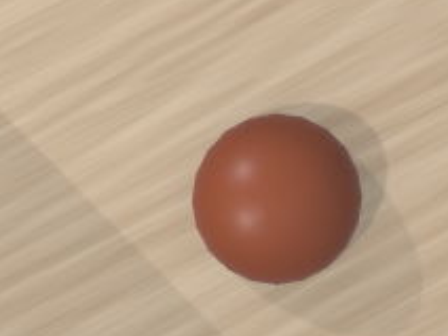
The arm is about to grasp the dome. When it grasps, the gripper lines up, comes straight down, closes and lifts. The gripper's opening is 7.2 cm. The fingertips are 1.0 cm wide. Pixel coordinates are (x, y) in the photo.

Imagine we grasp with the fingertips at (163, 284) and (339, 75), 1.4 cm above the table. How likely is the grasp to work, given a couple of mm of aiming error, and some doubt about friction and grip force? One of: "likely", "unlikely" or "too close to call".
too close to call
